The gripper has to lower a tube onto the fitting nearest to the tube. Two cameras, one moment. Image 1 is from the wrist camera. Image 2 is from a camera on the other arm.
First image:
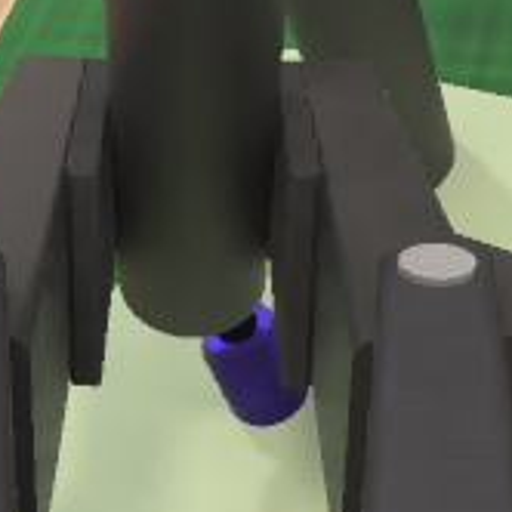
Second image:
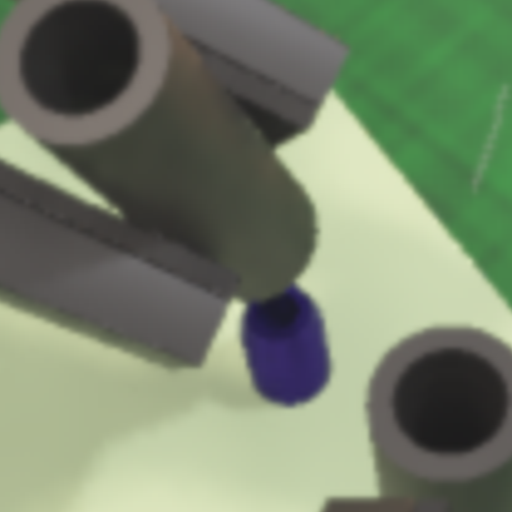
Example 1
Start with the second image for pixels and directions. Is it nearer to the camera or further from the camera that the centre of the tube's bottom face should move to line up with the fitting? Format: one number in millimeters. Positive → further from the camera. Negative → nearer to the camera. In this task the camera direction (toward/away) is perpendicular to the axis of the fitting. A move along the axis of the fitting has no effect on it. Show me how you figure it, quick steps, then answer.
The second image: bottom at (251, 234), fitting at (277, 310)
The first image: bottom at (192, 277), fitting at (236, 325)
Let g be the gap along the axis, d the offset away from the second image's camera, and s the offset to the right in the second image
s ≈ -0.9 mm
In the second image it looks 7.7 mm out along the axis: 0.48 g + 0.88 d = 7.7
In the first image it looks 5.8 mm out along the axis: 0.58 g - 0.26 d + 0.77 s = 5.8
Solving: g = 12.1 mm, d = 2.1 mm
=> -2.1
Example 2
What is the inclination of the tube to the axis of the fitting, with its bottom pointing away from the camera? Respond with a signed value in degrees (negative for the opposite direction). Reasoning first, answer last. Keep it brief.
Bottom at (251, 234)
30 mm back along its center line: (153, 133)
If it were straight, that would be at (208, 52)
The difference has a component of 59.0 px nearer to the camera
At about 9.93 px/mm, that's 59.0 / 9.93 = 5.9 mm
Its upper end leans asin(5.9 / 30) = 11° that way, so its bottom points further from the camera
=> 11
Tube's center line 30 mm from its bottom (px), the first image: (194, 64)
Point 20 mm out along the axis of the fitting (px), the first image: (179, 208)
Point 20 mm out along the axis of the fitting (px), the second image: (254, 208)
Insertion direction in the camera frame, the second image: [0.00, 0.52, 0.85]
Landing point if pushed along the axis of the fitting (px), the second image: (265, 294)
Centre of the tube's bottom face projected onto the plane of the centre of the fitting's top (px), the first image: (225, 343)
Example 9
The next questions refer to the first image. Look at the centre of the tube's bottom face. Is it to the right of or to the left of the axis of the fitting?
Left
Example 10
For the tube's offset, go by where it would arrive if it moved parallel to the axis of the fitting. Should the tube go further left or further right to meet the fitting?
right
